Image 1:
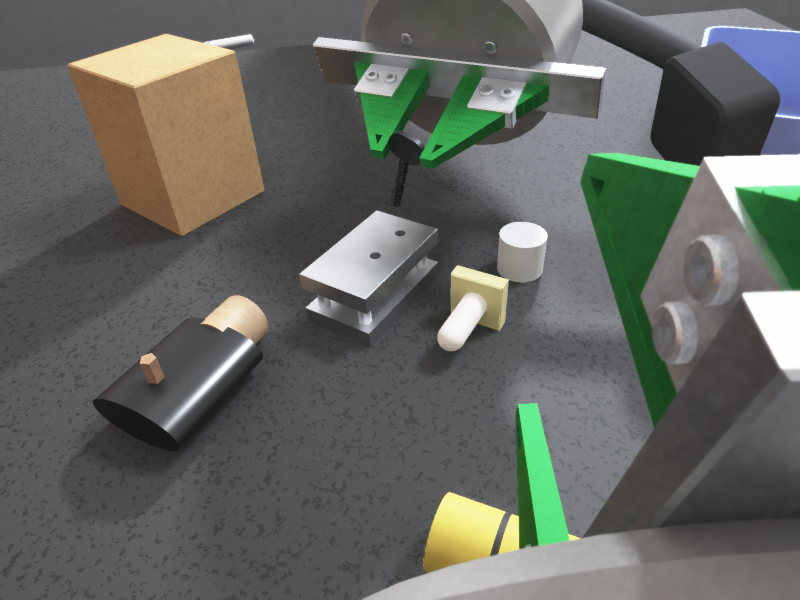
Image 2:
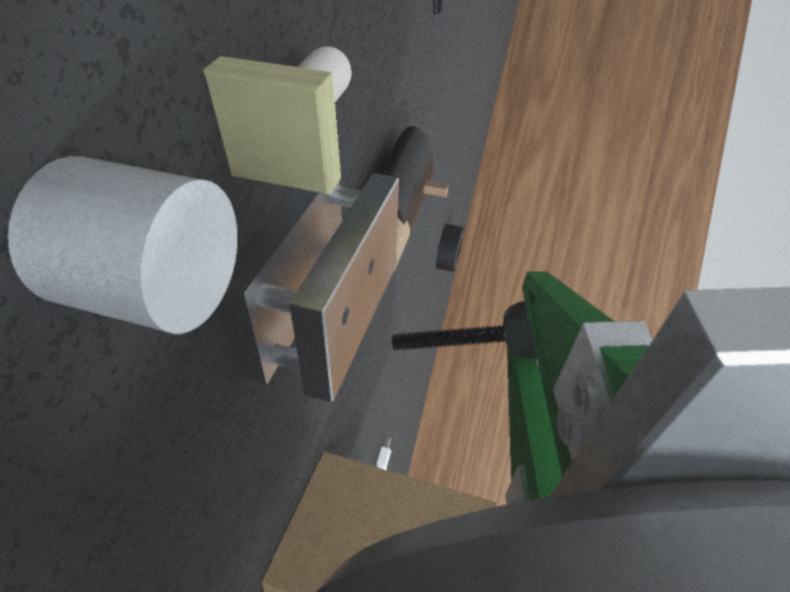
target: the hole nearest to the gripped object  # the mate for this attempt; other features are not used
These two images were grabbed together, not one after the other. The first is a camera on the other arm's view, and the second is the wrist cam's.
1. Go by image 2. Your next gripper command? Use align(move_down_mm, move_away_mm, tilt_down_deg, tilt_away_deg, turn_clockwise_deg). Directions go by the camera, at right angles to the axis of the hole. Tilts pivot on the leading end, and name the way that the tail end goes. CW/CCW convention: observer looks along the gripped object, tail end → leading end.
align(-3.1, -1.0, 17, 9, 0)
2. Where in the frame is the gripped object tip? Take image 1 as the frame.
[395, 204]
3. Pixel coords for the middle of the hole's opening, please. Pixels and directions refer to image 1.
[400, 233]
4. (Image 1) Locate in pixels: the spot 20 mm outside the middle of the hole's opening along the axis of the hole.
[397, 190]
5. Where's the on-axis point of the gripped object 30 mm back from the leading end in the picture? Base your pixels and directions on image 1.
[407, 147]
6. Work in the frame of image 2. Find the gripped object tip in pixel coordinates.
[394, 342]
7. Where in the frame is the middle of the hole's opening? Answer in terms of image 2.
[345, 316]
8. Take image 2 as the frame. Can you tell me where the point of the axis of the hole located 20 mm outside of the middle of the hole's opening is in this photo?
[431, 336]
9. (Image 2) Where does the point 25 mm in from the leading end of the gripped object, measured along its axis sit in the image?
[507, 333]
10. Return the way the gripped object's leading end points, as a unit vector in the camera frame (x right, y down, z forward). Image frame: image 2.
[-0.95, 0.10, 0.31]
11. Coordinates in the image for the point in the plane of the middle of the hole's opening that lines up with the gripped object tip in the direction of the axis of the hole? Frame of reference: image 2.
[343, 329]
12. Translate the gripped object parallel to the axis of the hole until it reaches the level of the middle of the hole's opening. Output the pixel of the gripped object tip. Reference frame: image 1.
[396, 229]
